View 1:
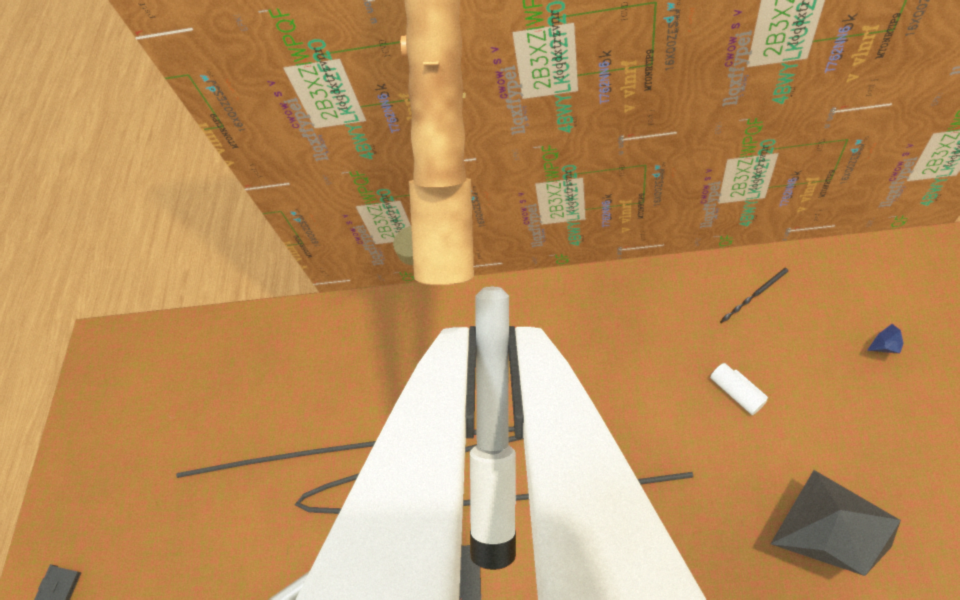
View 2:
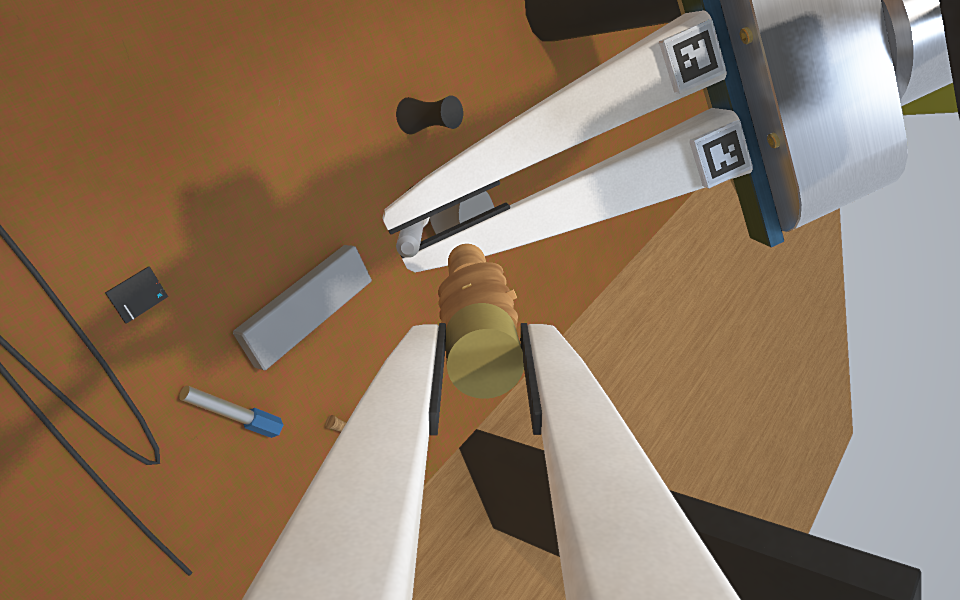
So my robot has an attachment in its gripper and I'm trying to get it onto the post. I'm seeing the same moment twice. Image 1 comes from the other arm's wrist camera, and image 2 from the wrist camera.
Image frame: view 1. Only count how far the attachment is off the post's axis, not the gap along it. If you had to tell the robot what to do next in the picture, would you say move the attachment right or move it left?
I'd say move it right.
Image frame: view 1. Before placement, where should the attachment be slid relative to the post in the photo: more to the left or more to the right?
It should be slid more to the right.
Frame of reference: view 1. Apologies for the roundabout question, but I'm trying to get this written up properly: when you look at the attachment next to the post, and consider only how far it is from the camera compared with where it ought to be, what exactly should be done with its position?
Move it farther from the camera
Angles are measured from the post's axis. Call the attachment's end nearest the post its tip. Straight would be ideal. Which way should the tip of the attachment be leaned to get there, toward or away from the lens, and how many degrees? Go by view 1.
Toward the lens, 3°
